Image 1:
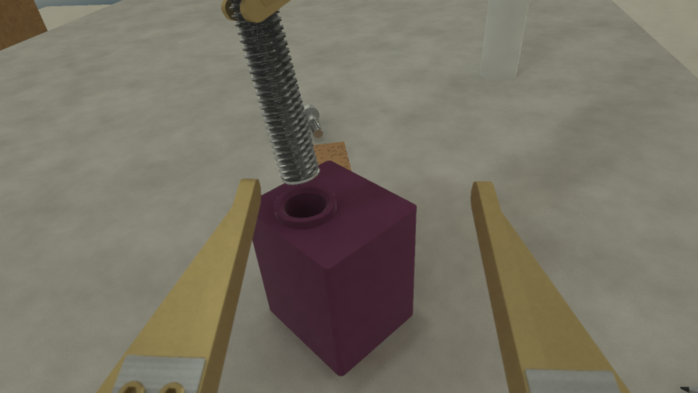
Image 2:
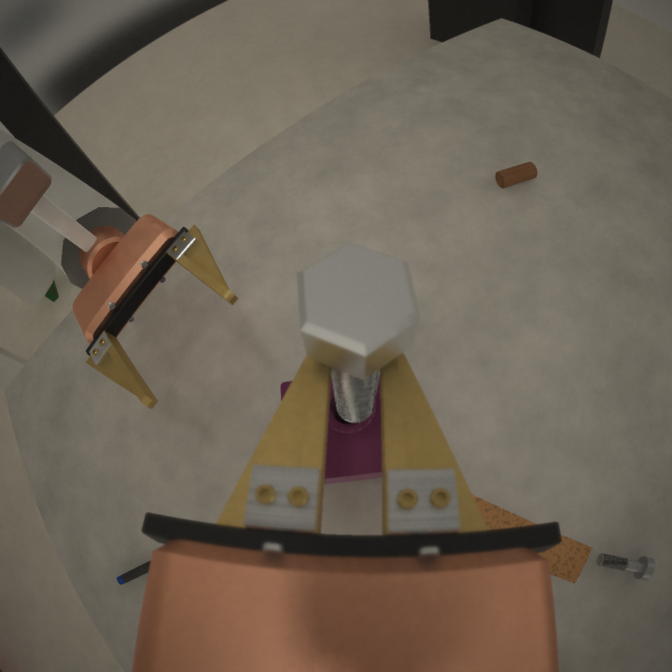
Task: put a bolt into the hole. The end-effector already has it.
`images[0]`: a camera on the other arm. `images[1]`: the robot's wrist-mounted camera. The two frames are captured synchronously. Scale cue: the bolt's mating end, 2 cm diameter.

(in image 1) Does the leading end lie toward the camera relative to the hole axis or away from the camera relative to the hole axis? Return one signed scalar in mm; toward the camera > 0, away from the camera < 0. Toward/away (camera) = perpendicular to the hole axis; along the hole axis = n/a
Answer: -6.6
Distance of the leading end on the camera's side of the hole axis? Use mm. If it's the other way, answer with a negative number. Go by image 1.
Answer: -6.6
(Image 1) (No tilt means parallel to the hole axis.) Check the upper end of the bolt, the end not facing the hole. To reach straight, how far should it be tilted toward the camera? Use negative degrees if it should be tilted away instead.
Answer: 6°
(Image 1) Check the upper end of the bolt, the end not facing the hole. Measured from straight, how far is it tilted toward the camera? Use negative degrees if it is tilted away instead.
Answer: -6°
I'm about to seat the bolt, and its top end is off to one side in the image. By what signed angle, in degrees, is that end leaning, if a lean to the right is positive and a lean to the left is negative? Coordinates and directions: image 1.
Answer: -6°
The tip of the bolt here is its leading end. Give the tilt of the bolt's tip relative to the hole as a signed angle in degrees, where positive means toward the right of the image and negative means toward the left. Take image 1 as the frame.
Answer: +6°
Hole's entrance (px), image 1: x=304, y=202
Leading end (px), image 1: x=300, y=175
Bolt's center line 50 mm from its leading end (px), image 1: x=273, y=75
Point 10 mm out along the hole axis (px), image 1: x=302, y=185
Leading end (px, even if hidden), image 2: x=355, y=405
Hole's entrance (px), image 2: x=347, y=404
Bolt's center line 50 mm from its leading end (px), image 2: x=355, y=372
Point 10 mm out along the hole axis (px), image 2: x=344, y=400
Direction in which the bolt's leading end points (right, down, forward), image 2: [0.04, 0.43, 0.90]
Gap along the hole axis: 11.5 mm
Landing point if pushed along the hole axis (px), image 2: x=357, y=409
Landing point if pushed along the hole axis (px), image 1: x=303, y=194
